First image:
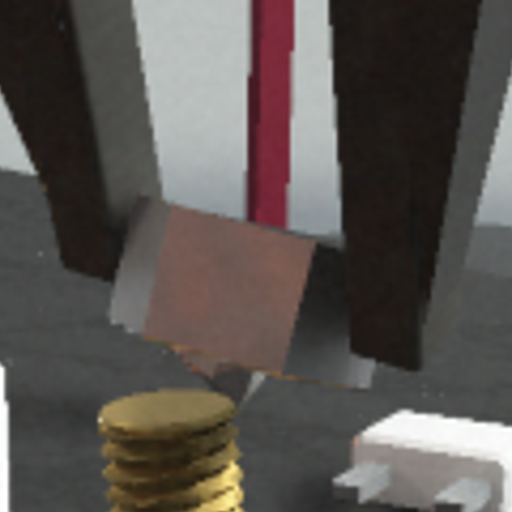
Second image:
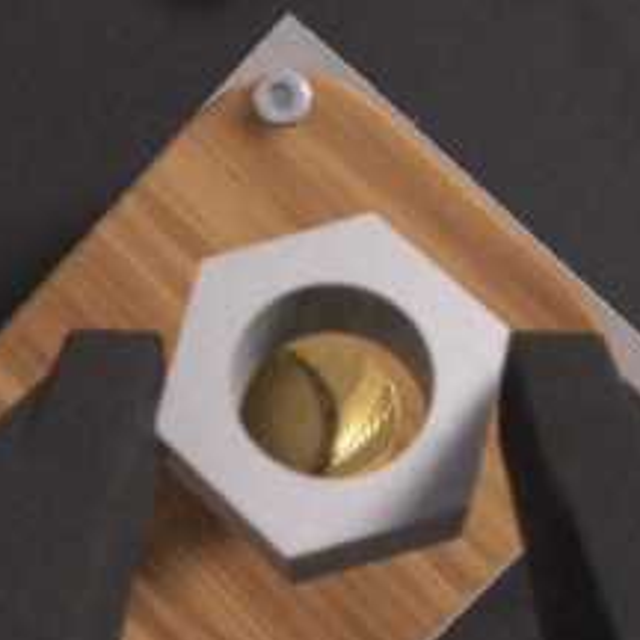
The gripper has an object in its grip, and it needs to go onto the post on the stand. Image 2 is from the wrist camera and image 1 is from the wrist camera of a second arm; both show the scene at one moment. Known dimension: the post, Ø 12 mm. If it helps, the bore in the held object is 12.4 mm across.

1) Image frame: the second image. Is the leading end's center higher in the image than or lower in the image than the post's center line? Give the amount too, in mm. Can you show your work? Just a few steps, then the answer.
Leading end at (331, 423), post at (245, 425)
Gap along the axis ≈ 4.7 mm
Pushed straight on, it lands at (345, 421)
Its miss has a component of 5.0 px up in the image
Scale that way ≈ 14.53 px/mm
Offset = 5.0 / 14.53 = 0.3 mm
Final answer: Higher, 0.3 mm
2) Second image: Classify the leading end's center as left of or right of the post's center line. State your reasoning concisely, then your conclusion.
Leading end at (331, 423), post at (245, 425)
Gap along the axis ≈ 4.7 mm
Pushed straight on, it lands at (345, 421)
Its miss has a component of 100.3 px right
Scale that way ≈ 14.17 px/mm
Offset = 100.3 / 14.17 = 7.1 mm
Final answer: Right
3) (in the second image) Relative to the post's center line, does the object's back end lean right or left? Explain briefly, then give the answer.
Leading end at (331, 423)
10 mm back along its center line: (331, 379)
If it were straight, that would be at (298, 427)
The difference has a component of 31.2 px right
At about 16.33 px/mm, that's 31.2 / 16.33 = 1.9 mm
Its back end leans asin(1.9 / 10) = 11° that way, so its leading end points left
Final answer: Right
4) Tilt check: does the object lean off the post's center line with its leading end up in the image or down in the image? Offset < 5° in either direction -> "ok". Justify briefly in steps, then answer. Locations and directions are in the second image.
Leading end at (331, 423)
10 mm back along its center line: (331, 379)
If it were straight, that would be at (298, 427)
The difference has a component of 47.5 px up in the image
At about 16.67 px/mm, that's 47.5 / 16.67 = 2.8 mm
Its back end leans asin(2.8 / 10) = 16° that way, so its leading end points down in the image
Final answer: Down
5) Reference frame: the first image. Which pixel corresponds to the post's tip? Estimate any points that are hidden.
(166, 406)
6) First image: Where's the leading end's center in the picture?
(236, 355)
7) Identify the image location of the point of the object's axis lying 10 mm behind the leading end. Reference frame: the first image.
(266, 232)
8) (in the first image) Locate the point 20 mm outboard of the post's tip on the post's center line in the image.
(142, 158)
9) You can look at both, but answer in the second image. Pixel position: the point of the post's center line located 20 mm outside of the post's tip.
(160, 434)
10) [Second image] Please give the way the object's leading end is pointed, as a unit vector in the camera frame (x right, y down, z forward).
[0.09, 0.34, 0.94]
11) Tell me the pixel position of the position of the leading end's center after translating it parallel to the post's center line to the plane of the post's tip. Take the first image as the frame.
(240, 412)
